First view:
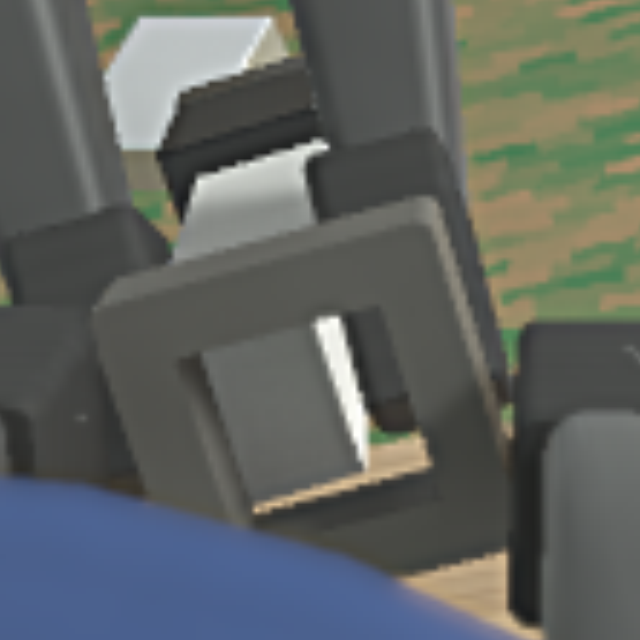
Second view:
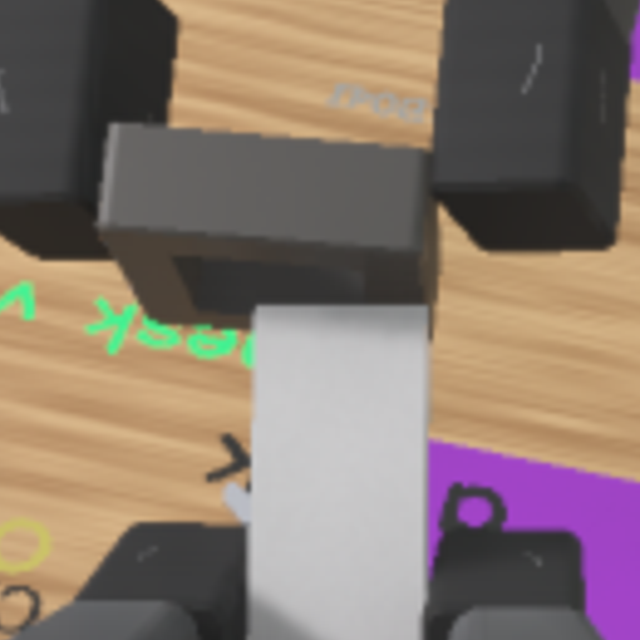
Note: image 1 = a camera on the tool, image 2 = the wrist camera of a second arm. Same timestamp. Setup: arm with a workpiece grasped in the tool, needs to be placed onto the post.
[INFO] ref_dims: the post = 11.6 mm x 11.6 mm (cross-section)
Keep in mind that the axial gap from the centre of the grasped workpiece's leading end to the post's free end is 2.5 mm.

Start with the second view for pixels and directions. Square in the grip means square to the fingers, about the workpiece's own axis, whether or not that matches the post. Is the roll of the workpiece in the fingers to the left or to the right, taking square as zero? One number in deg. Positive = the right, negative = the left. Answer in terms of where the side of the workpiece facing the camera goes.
17

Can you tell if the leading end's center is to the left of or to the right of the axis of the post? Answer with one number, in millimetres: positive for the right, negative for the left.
-5.0

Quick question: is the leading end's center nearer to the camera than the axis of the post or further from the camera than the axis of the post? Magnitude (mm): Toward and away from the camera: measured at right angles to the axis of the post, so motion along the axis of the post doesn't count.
0.3 mm nearer

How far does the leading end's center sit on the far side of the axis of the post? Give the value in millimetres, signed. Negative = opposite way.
-0.3
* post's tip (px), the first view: (251, 417)
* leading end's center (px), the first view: (320, 395)
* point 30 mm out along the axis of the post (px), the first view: (227, 574)
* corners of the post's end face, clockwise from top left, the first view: (135, 360), (309, 307), (365, 472), (195, 524)
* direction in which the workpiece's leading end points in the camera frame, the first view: [-0.02, -0.31, 0.95]
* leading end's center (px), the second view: (275, 292)
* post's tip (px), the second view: (346, 329)
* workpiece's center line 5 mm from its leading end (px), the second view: (282, 224)
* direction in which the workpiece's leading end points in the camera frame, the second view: [-0.08, 0.98, -0.17]
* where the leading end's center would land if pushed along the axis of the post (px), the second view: (274, 326)
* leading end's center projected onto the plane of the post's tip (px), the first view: (321, 385)
